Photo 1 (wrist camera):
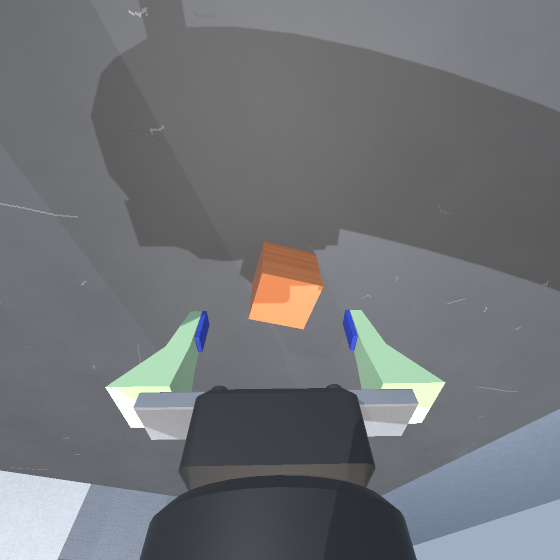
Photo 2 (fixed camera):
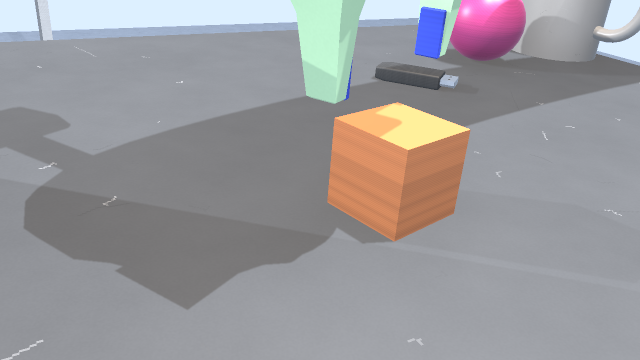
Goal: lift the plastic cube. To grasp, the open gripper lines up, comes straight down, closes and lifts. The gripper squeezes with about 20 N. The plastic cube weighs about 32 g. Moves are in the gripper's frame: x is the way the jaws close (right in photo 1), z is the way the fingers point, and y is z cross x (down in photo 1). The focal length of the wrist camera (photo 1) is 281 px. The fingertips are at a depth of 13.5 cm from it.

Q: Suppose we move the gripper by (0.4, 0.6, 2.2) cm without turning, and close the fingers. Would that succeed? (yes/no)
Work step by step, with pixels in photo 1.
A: Open fingertips: (225, 297) and (342, 296)
Their height above the table: 2.7 cm
Way in: clear.
The fingers overlap it by 0.6 cm from their tips.
Width at the pads: 3.5 cm
Once gripped, the pads press on it about 15° from head-on.
Weight: about 32 g
Center of mass: (283, 285), 0.0 cm horizontally from the middle of where it's gripped
The pads can hold that.
Answer: yes

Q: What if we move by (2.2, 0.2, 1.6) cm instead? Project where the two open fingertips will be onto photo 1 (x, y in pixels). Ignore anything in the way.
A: (256, 298) and (378, 297)

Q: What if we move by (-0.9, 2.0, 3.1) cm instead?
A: (208, 305) and (314, 304)

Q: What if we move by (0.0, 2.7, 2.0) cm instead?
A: (221, 326) and (330, 325)

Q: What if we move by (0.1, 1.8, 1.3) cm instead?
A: (219, 324) and (336, 322)

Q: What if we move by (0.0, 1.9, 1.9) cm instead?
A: (219, 319) and (332, 318)

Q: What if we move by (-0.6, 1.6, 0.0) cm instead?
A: (200, 340) and (326, 338)

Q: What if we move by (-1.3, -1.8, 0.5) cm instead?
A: (175, 281) and (317, 280)
